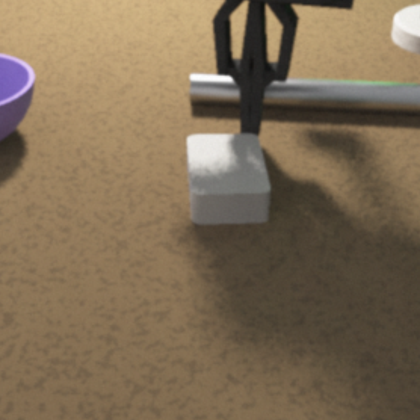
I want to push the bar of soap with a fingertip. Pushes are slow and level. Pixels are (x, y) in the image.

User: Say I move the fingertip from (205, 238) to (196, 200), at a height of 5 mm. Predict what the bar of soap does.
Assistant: It slides, and turns clockwise by about 20° (seen from above).
